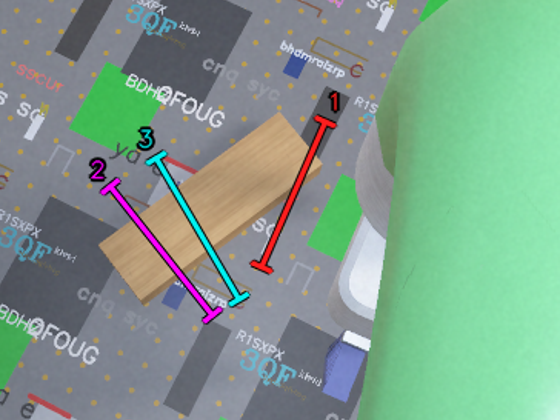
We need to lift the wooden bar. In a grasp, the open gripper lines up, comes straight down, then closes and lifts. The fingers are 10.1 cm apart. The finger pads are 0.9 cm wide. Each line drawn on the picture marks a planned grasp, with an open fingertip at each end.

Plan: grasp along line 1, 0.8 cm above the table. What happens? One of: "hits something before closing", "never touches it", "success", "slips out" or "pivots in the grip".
slips out
